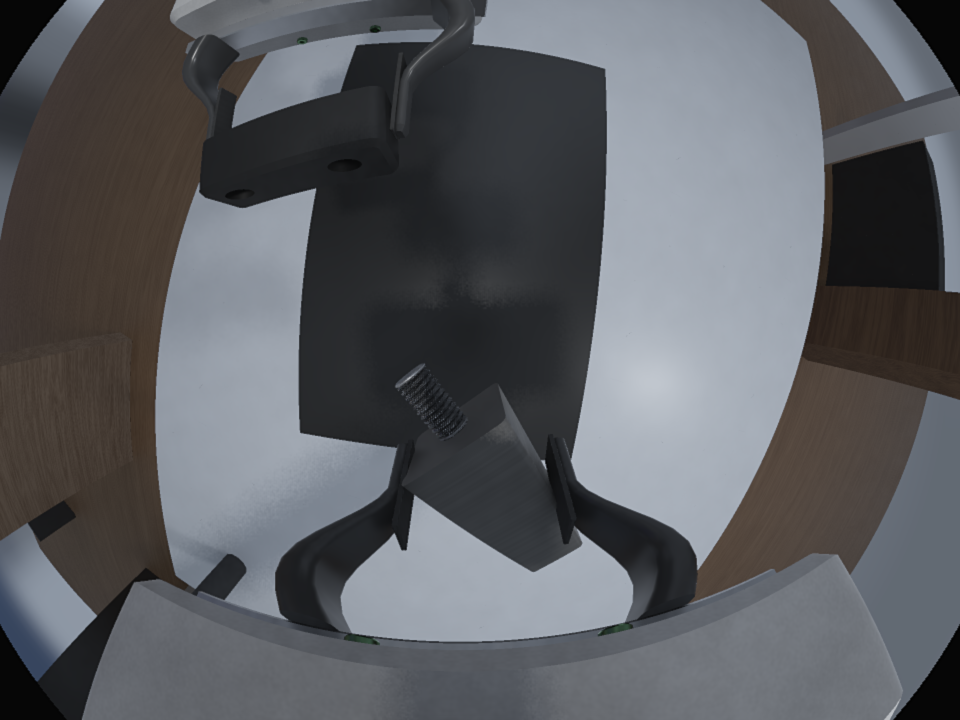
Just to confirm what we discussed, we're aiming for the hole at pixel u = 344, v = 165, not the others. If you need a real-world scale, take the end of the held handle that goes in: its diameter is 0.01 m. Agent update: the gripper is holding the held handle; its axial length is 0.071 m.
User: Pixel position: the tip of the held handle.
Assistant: [408, 374]

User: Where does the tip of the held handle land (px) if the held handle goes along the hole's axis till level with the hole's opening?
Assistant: [389, 131]

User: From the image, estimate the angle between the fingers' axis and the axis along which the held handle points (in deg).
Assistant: 77°

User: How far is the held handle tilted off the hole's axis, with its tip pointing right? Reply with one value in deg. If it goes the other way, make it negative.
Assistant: -30

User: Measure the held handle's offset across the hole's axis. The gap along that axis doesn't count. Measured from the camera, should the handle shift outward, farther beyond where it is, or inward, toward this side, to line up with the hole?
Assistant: Outward

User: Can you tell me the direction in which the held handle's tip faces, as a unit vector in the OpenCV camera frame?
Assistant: [-0.59, -0.79, -0.18]

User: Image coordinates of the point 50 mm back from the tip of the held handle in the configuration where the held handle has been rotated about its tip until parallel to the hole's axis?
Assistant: [434, 527]

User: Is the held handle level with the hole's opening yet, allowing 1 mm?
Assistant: no

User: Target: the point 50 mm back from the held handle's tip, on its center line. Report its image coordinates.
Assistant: [517, 503]

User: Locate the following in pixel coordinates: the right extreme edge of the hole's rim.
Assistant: [361, 164]

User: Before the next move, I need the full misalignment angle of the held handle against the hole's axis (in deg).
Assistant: 32°
